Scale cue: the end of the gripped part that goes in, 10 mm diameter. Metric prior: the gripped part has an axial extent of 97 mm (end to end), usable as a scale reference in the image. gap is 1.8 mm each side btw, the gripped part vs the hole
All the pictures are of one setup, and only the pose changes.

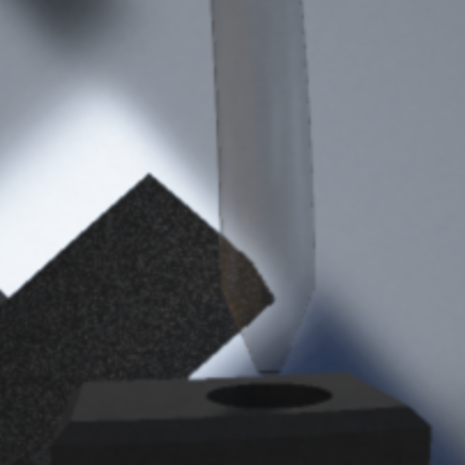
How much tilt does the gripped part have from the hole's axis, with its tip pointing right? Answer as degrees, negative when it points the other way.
0
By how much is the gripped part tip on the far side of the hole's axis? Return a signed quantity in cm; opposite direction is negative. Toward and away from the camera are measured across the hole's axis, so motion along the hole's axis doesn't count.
0.00
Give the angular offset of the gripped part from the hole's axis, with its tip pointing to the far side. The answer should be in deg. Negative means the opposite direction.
0
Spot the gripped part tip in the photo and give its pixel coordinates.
(269, 372)

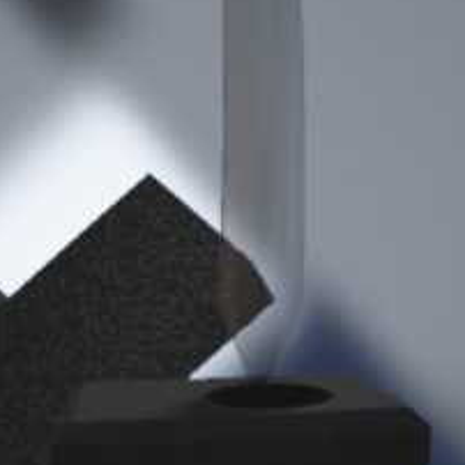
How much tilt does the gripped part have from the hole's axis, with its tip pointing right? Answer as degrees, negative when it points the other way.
-3
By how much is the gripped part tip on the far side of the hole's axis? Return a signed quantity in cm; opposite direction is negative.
0.78
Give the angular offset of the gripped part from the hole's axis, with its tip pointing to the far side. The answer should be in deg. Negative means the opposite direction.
-6
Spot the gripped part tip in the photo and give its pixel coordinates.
(258, 379)

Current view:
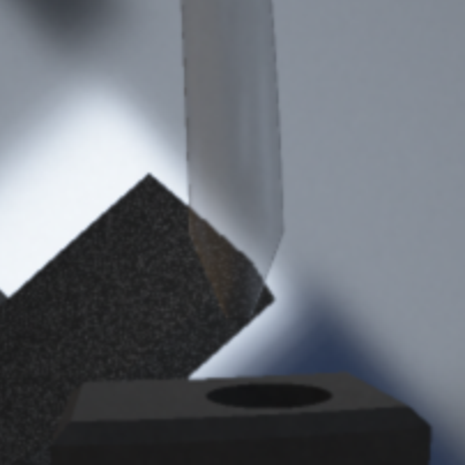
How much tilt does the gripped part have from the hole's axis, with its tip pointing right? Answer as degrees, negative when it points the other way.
0
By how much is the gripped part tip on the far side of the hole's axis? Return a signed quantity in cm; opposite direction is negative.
0.01
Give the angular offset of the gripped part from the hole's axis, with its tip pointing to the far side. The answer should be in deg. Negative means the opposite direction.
0
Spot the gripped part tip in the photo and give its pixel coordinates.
(238, 318)

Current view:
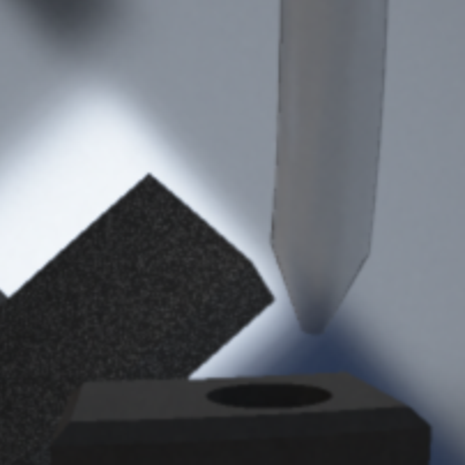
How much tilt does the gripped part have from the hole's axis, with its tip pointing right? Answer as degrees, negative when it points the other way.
-5
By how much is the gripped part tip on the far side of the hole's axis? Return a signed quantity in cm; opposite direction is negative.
-0.13
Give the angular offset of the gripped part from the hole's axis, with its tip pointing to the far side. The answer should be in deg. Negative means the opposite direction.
18
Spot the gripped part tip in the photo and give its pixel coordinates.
(312, 329)

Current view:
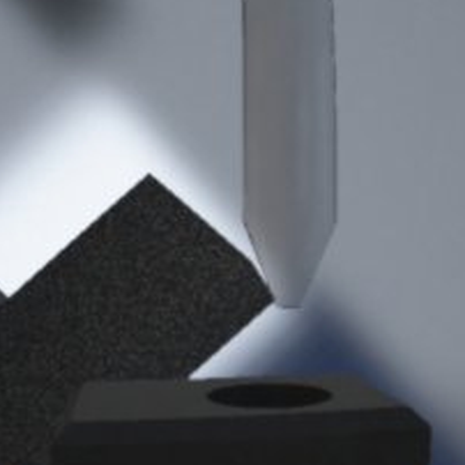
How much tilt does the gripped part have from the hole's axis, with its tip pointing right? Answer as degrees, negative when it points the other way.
-2
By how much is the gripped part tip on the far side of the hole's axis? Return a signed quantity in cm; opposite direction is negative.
-0.01
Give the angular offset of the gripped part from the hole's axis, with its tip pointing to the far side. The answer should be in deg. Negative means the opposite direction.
-1
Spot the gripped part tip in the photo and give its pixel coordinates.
(287, 307)

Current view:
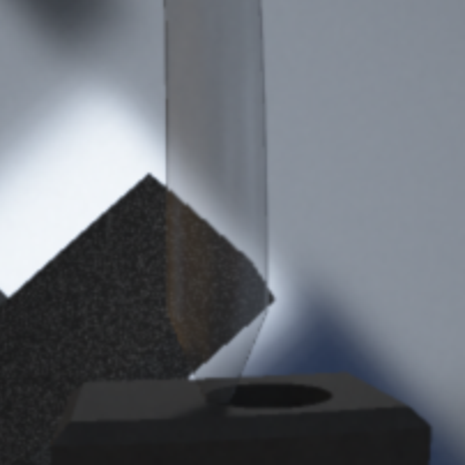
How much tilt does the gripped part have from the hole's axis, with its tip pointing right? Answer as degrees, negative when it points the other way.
-1
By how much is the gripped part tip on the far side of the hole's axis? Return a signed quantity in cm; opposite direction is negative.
-0.47
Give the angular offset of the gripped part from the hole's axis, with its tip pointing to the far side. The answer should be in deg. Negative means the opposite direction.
0
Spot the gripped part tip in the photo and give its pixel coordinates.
(217, 400)

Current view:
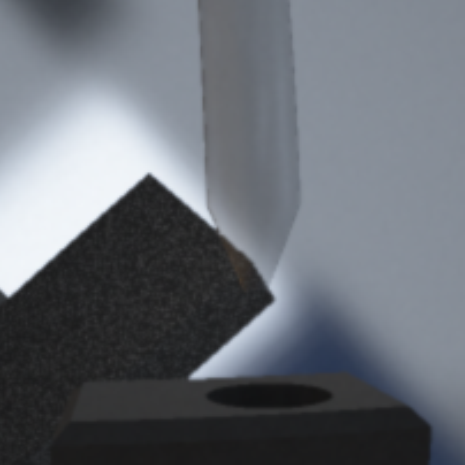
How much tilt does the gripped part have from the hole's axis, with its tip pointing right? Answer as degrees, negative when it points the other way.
0
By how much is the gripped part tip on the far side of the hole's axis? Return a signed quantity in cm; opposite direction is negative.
0.04
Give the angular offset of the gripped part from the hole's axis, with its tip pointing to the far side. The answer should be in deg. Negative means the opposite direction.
0
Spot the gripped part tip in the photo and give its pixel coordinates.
(255, 290)
